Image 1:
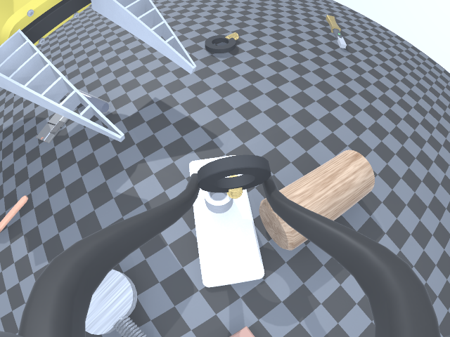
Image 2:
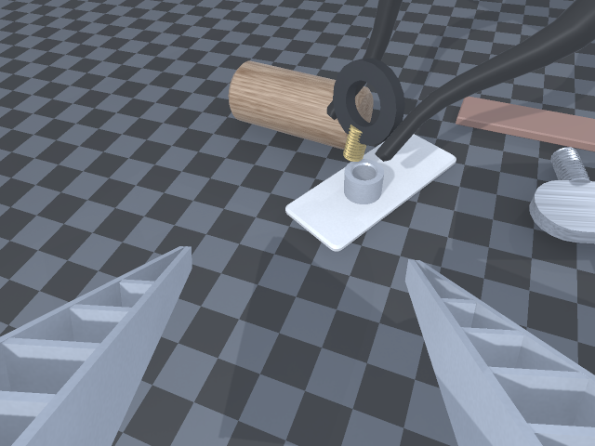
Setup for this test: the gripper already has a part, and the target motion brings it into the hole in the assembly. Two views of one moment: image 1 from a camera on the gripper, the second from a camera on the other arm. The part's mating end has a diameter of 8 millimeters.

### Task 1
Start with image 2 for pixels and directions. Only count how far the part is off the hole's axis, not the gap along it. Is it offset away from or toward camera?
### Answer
Away

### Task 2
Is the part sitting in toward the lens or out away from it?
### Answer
out

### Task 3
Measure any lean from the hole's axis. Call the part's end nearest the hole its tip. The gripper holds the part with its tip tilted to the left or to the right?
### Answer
The tip is tilted to the left.

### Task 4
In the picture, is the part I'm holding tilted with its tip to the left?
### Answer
Yes

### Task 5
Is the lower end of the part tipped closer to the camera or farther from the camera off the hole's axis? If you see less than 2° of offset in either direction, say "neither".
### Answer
Closer

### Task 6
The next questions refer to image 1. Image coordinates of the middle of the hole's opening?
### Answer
[218, 191]

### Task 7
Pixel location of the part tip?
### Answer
[234, 191]

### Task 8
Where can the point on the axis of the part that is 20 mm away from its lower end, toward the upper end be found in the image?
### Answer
[234, 178]

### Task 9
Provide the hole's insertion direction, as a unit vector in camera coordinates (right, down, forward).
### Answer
[0.02, 0.53, 0.85]

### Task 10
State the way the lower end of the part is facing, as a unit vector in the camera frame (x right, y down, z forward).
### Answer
[0.05, 0.35, 0.93]

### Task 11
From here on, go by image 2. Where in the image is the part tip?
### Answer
[352, 156]

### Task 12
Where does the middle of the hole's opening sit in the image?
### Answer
[364, 171]

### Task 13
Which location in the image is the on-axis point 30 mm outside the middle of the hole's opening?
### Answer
[369, 102]

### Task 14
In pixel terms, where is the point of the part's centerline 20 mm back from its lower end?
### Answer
[365, 110]

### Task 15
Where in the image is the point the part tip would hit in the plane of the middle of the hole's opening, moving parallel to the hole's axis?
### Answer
[352, 159]

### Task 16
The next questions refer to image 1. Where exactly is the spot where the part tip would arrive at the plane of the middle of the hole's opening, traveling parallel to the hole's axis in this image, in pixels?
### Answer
[234, 192]
